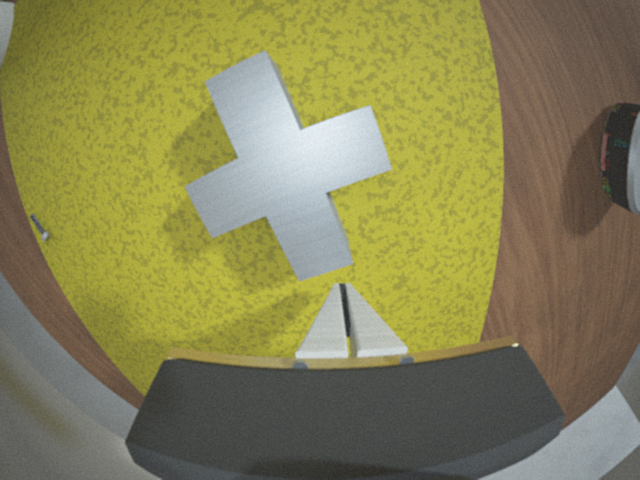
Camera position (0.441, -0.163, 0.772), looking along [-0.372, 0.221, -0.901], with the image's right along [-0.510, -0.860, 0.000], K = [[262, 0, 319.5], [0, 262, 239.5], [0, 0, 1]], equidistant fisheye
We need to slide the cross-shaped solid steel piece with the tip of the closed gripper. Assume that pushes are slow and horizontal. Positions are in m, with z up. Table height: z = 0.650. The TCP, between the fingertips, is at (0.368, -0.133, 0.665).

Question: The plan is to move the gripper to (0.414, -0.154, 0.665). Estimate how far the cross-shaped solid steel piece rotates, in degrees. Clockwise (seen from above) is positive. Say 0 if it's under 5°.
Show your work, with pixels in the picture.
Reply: The push goes from (341, 289) to (333, 190).
In the picture, it goes mostly up.
The center of mass is at (286, 168).
The push's line passes right of the center of mass.
Pushing up, right of the center of mass, turns it counterclockwise.
Answer: -16
